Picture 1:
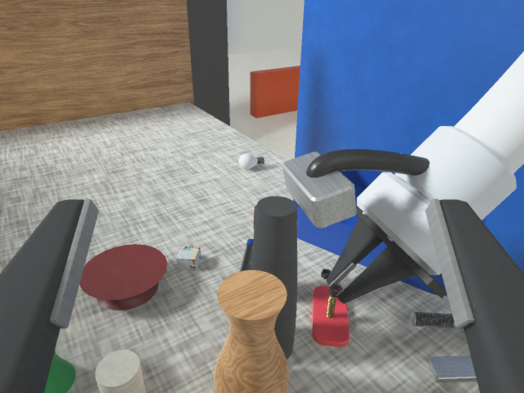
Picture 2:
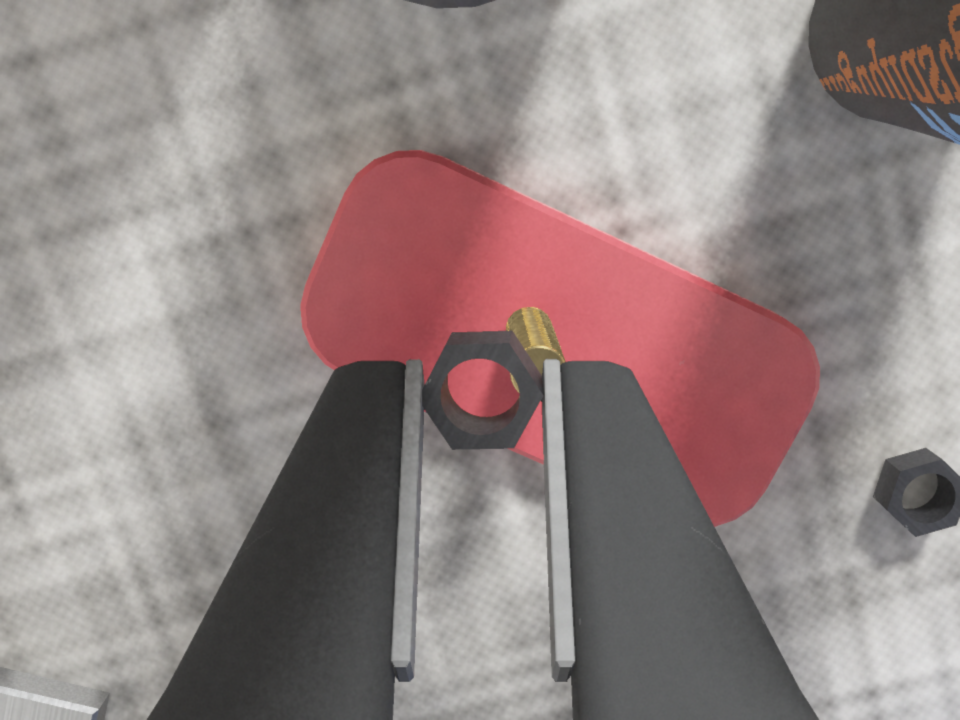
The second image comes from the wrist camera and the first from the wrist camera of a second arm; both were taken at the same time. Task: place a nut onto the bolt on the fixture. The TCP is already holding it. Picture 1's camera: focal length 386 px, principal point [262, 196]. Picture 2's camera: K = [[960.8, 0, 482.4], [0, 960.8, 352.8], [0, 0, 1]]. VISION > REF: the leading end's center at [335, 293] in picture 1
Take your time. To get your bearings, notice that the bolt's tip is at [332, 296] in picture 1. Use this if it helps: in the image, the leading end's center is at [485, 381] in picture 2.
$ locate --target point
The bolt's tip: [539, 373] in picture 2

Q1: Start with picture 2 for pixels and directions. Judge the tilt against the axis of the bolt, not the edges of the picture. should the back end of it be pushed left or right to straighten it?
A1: right

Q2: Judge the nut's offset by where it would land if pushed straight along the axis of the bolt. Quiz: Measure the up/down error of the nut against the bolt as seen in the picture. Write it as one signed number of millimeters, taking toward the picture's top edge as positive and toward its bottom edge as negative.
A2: +1.5 mm

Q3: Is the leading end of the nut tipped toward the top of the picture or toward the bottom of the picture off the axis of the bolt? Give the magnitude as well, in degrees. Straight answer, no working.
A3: 1.8° up

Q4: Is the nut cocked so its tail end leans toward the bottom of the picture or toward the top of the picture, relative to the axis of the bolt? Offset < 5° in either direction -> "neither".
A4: neither

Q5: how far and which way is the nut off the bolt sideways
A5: 5.5 mm left

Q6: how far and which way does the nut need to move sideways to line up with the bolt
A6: 5.5 mm right
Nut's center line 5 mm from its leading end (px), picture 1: [336, 288]
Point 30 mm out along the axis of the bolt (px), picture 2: [563, 475]
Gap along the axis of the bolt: 8.8 mm
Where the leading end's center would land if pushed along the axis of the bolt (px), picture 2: [484, 359]
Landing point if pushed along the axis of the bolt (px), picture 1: [334, 301]
